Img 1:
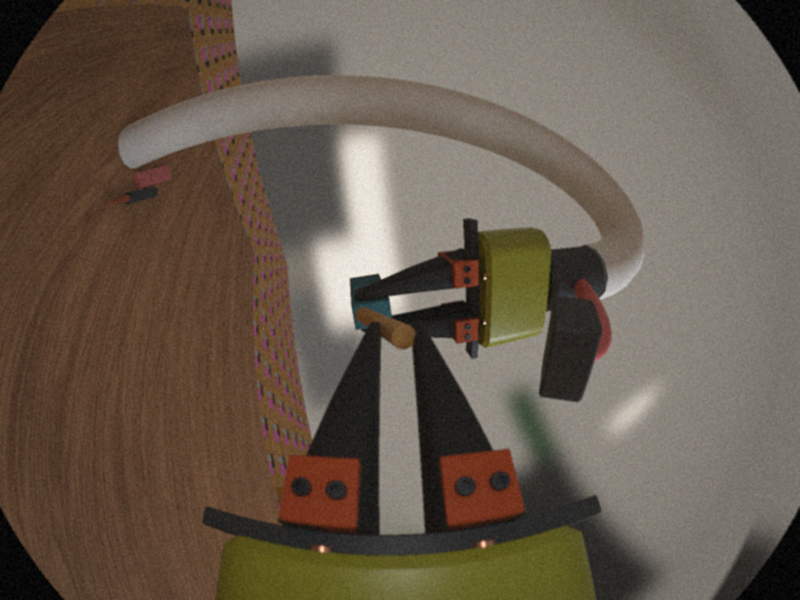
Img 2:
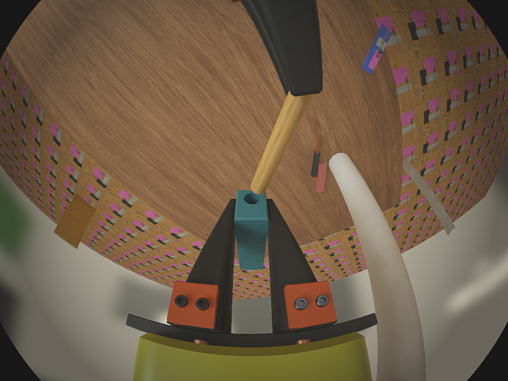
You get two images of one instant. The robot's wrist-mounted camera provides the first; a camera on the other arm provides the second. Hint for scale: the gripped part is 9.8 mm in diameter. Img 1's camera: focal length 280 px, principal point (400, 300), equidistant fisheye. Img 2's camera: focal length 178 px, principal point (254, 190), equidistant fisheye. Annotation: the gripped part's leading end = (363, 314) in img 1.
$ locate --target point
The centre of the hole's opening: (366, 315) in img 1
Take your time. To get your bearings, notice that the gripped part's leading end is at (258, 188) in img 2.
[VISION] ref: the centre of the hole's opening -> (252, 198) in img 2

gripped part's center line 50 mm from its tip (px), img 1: (385, 327)
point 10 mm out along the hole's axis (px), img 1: (367, 321)
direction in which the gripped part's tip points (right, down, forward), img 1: [-0.33, -0.06, 0.94]
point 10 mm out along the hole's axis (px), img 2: (252, 185)
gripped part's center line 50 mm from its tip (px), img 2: (291, 114)
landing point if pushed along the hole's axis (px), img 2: (258, 196)
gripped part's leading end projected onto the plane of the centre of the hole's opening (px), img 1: (362, 310)
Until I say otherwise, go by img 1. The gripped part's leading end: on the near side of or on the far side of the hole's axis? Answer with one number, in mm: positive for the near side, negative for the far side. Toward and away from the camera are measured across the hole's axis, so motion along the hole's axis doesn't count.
+3.7
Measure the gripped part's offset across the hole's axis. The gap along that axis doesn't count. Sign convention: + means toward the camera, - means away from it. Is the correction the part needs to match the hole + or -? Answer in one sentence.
The correction is -.
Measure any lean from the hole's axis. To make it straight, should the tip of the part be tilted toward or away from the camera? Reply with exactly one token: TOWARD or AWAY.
TOWARD
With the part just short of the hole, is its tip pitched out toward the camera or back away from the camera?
Back away from the camera
